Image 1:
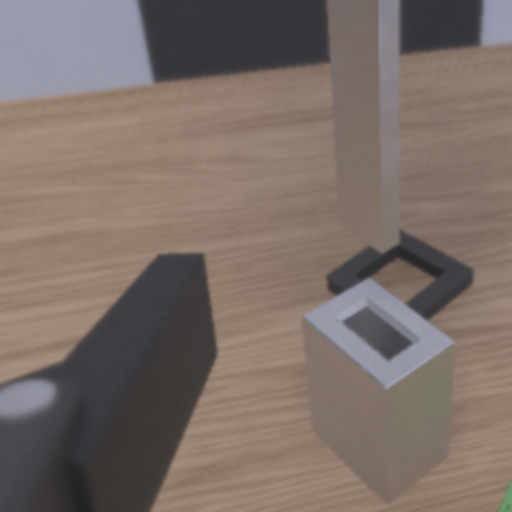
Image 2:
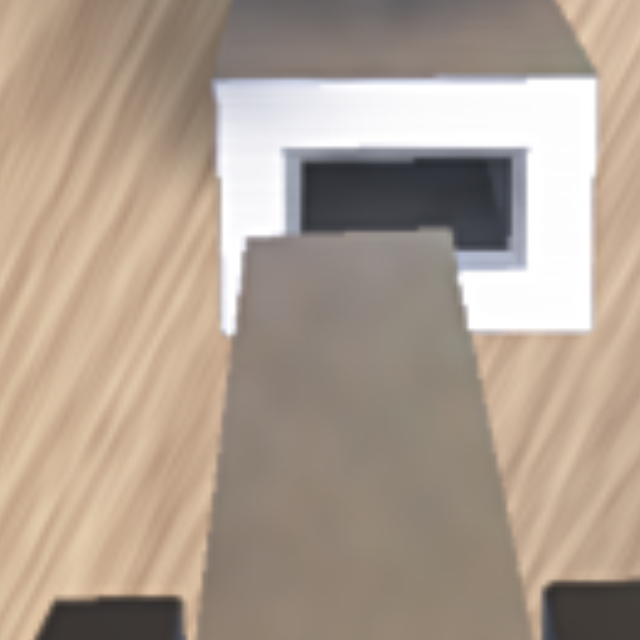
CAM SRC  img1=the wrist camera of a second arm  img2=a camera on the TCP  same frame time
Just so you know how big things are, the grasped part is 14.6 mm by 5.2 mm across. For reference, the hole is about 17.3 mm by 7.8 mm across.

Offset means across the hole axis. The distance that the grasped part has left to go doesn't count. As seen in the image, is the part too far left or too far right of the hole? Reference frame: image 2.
Too far left
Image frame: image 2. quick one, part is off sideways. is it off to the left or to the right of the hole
to the left
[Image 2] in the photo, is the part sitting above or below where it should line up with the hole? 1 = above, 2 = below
1
